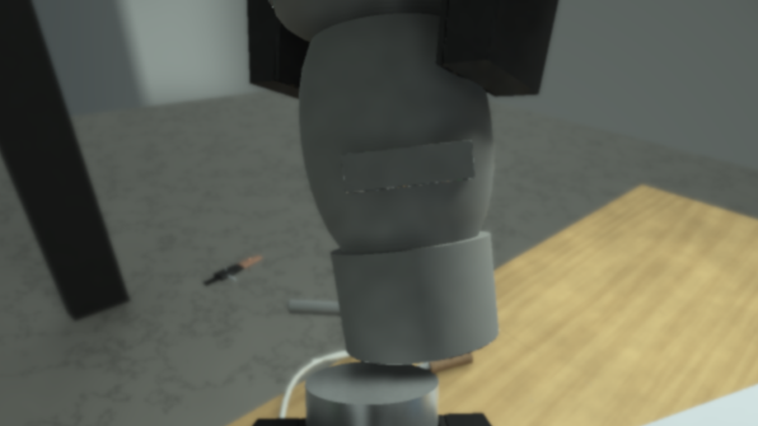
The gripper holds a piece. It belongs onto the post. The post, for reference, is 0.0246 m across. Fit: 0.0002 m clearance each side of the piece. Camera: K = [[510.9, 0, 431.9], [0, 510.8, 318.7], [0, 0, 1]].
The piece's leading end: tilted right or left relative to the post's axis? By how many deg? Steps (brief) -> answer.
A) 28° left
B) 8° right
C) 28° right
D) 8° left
Leading end at (422, 338)
50 mm back along its center line: (391, 91)
If it were straight, that would be at (426, 91)
The difference has a component of 35.0 px left
At about 5.15 px/mm, that's 35.0 / 5.15 = 6.8 mm
Its tail end leans asin(6.8 / 50) = 8° that way, so its leading end points right
Final answer: B
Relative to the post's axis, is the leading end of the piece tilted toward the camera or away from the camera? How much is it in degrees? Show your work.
If it were straight, the piece would be seen about 76° from end-on
It's seen about 74° from end-on
Its tail end leans 76 - 74 = 2° toward the camera, so its leading end points away from the camera
Final answer: away, 2°
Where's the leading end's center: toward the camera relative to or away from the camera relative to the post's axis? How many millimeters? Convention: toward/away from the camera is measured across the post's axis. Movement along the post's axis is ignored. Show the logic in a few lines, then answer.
Leading end at (422, 338), post at (372, 380)
Gap along the axis ≈ 3.8 mm
Pushed straight on, it lands at (422, 356)
Its miss has a component of 23.9 px away from the camera
Scale that way ≈ 1.49 px/mm
Offset = 23.9 / 1.49 = 16.0 mm
Final answer: away, 16.0 mm
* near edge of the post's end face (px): (368, 404)
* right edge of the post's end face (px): (438, 380)
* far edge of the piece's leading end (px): (419, 320)
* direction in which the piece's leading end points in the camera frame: [0.11, 0.96, 0.24]
